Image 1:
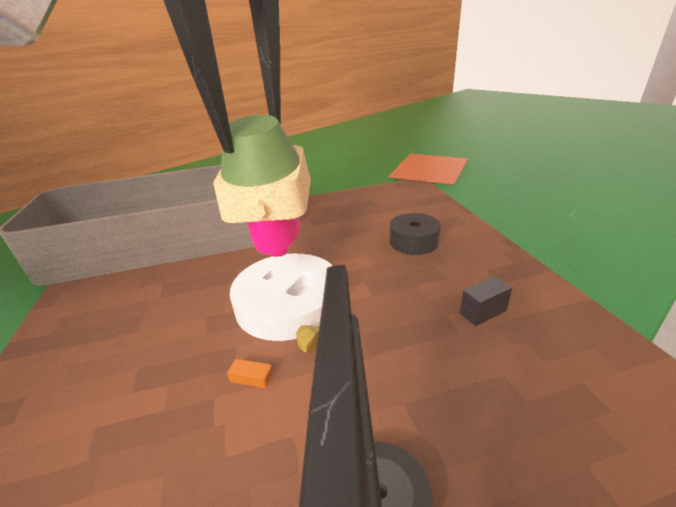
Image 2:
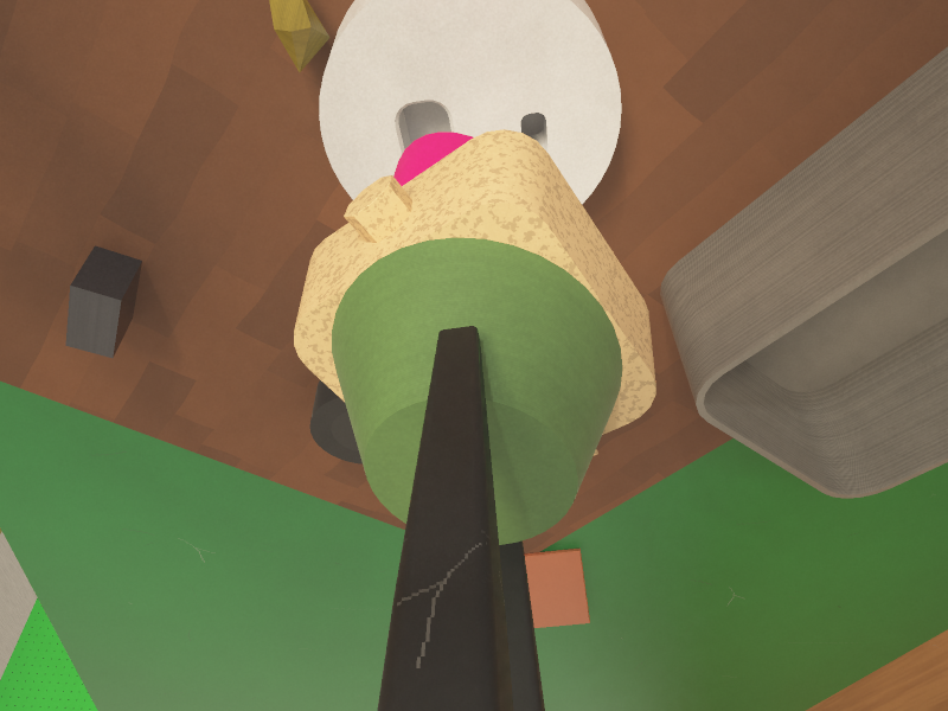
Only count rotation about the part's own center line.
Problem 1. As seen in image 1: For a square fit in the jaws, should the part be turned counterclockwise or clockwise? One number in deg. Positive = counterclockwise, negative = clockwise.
-26.1
